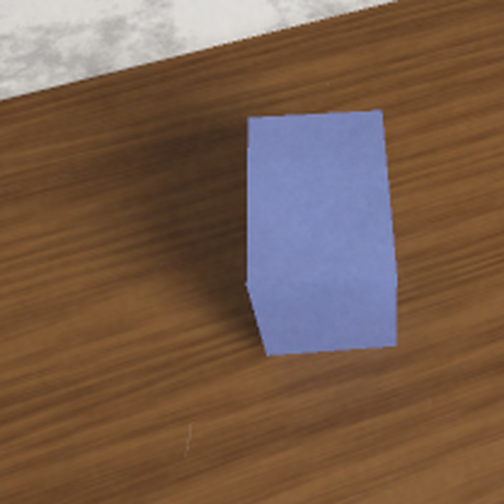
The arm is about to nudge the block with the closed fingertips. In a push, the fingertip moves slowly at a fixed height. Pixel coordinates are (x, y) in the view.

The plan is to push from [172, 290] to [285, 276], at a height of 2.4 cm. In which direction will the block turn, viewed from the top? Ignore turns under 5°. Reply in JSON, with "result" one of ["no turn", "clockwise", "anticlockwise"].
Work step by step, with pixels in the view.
In the view, it goes mostly right.
The center of mass is at [323, 234].
The push's line passes below the center of mass.
Pushing right, below the center of mass, turns it counterclockwise.
Answer: {"result": "anticlockwise"}
